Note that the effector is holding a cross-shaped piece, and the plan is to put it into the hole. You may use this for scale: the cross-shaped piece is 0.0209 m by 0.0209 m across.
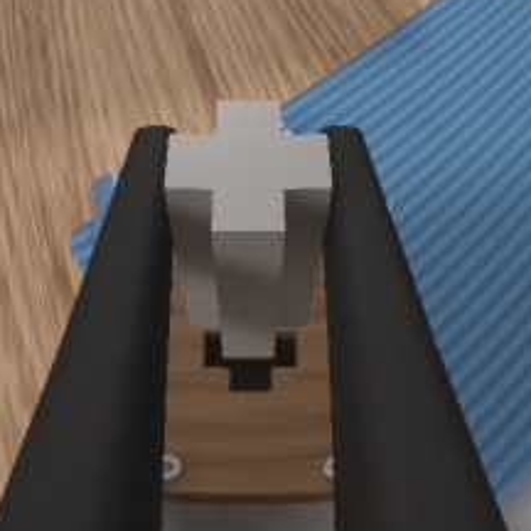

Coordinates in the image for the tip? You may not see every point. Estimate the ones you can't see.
[248, 306]
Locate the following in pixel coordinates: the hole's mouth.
[251, 349]
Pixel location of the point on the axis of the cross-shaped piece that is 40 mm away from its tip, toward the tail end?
[248, 195]
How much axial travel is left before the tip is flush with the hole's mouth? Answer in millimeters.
43 mm
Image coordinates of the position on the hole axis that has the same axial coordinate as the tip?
[251, 276]
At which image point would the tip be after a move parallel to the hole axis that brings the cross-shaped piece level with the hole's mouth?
[248, 373]
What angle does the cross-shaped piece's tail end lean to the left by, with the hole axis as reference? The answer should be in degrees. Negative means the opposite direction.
0
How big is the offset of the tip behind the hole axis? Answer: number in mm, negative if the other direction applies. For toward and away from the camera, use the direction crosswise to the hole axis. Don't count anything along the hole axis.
-6
